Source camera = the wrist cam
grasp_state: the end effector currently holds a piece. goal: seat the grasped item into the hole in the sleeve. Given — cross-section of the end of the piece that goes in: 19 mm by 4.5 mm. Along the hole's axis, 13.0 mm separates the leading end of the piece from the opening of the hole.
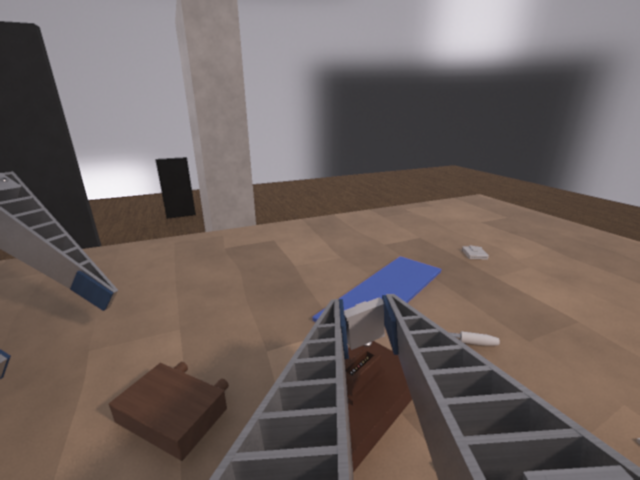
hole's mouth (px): (359, 362)
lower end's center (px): (366, 340)
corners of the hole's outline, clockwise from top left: (344, 370), (366, 350), (374, 355), (352, 375)
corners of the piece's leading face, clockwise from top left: (347, 344), (380, 330), (384, 336), (351, 350)
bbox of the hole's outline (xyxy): [344, 350, 374, 375]
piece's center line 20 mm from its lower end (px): (364, 310)
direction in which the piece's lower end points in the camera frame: [0.12, 0.86, 0.50]
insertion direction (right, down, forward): [0.00, 0.92, 0.39]
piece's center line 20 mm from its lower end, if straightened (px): (368, 307)
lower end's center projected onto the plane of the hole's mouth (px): (364, 360)
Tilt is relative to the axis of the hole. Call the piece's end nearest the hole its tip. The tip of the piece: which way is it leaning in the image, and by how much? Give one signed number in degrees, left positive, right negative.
-5°
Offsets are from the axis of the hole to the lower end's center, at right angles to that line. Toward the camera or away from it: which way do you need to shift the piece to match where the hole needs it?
Toward
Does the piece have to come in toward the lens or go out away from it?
in
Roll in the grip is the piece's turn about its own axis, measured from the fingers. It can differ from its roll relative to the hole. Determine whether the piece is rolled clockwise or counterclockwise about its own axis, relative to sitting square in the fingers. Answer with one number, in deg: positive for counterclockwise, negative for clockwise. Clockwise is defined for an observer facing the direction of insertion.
21
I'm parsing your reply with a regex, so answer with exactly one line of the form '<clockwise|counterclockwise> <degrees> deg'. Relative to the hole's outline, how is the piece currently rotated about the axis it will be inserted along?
clockwise 26 deg
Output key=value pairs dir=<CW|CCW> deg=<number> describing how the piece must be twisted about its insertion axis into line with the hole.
dir=CCW deg=26
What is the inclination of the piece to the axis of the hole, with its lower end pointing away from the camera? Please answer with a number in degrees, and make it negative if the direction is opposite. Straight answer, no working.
9
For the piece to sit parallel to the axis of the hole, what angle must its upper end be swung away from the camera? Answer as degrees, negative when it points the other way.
9
